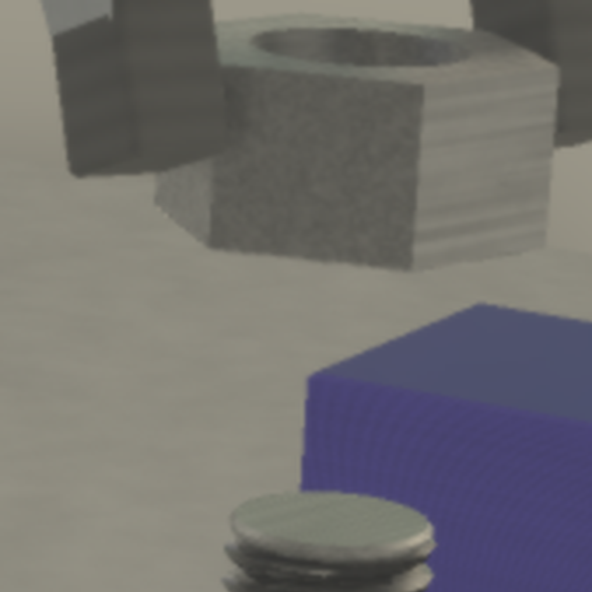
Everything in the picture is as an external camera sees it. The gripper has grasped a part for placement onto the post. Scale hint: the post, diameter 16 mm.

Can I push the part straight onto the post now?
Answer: Yes. It's lined up and straight, so guide it straight on.
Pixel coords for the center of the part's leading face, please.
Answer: (348, 228)
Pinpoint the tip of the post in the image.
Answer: (331, 518)
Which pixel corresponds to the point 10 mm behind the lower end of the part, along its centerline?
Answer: (356, 95)
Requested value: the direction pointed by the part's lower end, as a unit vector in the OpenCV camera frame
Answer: [-0.07, 0.97, 0.22]
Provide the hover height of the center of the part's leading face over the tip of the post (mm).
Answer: 22.2
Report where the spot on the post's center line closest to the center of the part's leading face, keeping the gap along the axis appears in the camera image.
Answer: (350, 229)
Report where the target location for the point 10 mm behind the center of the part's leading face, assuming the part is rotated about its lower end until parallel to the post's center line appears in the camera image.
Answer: (356, 95)
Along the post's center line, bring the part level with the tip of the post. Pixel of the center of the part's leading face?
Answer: (329, 518)
